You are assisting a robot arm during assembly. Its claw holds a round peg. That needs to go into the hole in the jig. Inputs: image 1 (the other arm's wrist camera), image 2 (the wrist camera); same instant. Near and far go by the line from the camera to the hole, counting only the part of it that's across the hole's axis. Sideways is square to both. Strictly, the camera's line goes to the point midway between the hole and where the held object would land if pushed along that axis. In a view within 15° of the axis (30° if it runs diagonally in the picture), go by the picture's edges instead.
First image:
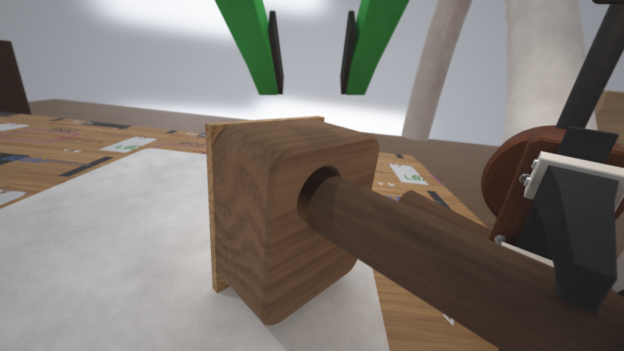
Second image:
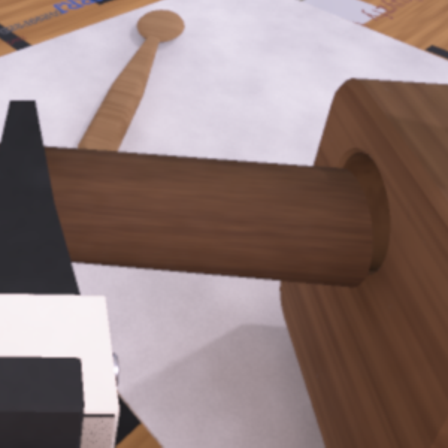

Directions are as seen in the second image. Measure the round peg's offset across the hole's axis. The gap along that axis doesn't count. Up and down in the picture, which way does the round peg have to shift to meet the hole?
Up
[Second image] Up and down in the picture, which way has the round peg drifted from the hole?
Down
